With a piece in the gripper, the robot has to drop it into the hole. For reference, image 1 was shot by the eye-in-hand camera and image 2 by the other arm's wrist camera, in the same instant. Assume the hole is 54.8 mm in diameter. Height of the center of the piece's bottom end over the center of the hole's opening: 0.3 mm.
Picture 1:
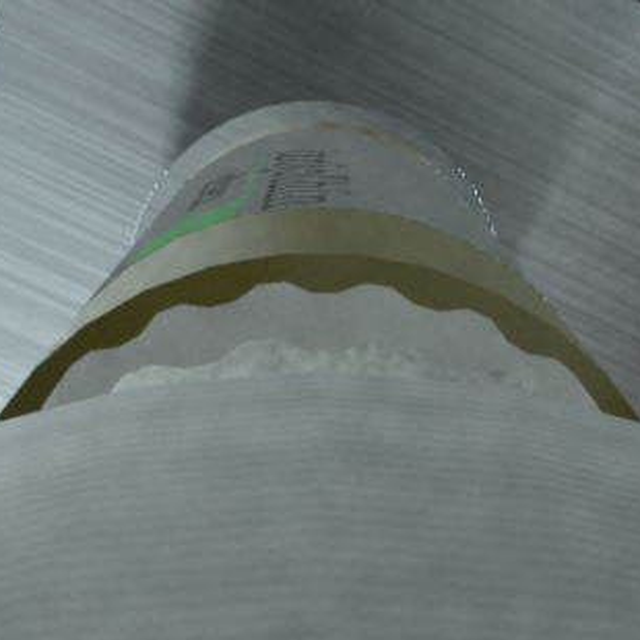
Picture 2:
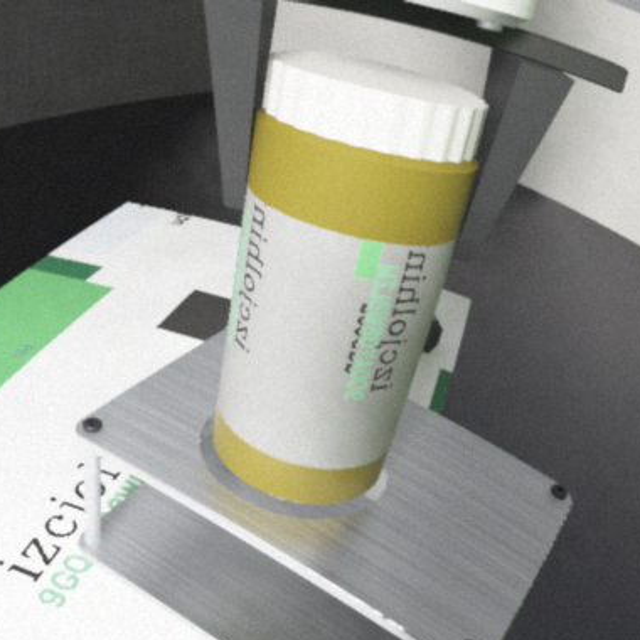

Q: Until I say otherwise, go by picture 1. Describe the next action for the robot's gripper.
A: It's lined up and straight, so slide it straight in.
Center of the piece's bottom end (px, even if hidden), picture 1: (317, 298)
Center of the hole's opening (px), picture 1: (314, 301)
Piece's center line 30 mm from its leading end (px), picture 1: (317, 356)
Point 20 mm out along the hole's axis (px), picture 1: (312, 338)
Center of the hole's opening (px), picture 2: (295, 451)
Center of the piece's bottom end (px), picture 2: (297, 450)
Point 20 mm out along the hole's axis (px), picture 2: (308, 394)
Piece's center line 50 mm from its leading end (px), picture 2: (333, 295)
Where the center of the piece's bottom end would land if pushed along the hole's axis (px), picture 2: (297, 451)
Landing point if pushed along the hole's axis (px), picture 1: (317, 297)
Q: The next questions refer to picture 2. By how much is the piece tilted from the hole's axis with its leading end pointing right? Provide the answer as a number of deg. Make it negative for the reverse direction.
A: -0.3
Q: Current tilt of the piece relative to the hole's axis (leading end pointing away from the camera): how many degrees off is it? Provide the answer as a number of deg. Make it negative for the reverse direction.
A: -0.3
